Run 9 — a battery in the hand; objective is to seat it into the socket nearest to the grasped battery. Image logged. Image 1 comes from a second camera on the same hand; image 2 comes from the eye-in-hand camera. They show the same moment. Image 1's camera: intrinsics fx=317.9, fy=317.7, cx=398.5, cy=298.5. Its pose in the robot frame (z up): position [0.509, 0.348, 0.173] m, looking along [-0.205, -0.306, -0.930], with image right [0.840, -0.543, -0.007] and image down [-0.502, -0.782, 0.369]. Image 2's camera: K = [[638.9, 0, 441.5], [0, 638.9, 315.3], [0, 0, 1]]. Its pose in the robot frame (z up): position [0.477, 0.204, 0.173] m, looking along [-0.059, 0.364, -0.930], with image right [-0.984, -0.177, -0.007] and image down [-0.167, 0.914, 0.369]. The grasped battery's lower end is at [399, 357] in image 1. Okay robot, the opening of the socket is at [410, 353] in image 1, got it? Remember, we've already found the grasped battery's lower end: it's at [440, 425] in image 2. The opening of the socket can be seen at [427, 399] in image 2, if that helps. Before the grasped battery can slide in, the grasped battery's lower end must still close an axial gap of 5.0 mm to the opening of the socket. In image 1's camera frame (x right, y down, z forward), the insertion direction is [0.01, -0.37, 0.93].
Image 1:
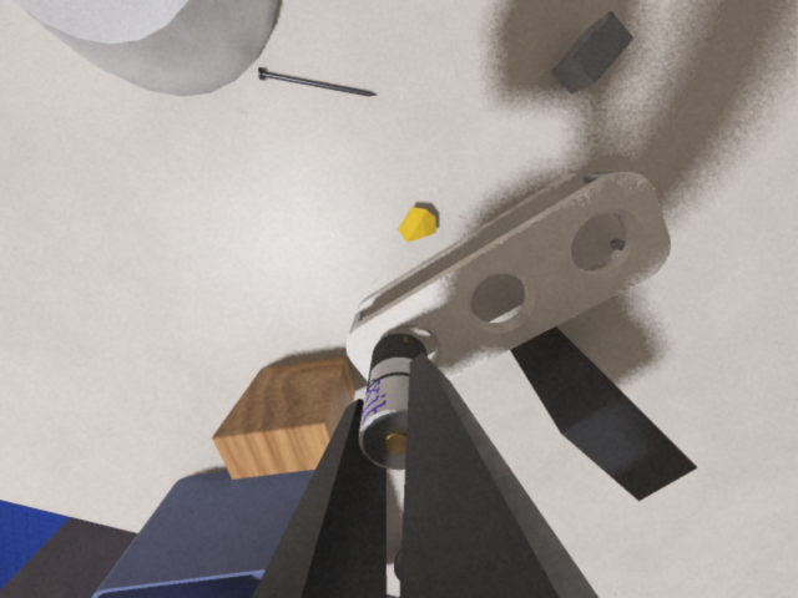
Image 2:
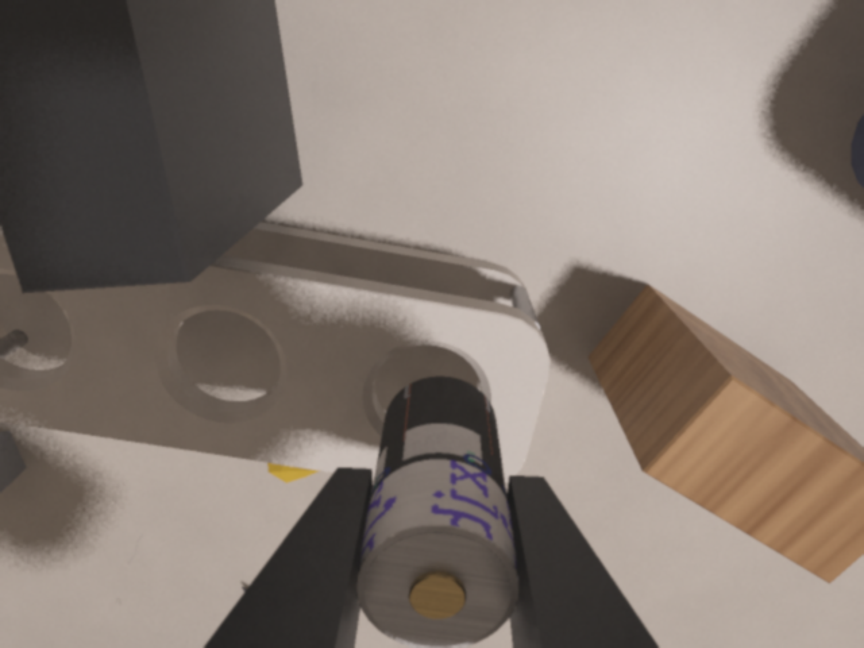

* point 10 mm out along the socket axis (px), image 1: [410, 364]
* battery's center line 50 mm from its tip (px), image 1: [399, 441]
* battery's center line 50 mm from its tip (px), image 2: [437, 592]
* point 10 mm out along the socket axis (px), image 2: [425, 421]
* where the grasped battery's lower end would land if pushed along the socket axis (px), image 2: [440, 414]
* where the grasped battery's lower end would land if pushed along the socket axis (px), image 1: [399, 351]
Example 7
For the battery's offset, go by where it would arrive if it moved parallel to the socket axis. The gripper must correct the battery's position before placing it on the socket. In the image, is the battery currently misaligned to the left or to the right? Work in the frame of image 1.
To the left
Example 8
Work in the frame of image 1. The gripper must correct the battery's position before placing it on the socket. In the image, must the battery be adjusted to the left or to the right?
To the right
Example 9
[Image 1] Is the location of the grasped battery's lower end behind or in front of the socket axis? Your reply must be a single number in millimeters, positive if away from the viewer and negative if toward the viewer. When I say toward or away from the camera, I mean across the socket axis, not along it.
-0.9
